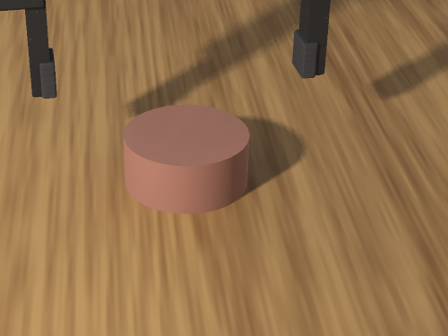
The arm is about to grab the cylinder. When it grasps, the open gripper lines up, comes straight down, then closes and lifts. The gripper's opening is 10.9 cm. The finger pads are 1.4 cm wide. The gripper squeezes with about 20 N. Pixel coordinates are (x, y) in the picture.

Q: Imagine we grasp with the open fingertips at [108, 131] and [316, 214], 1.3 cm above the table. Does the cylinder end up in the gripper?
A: Yes
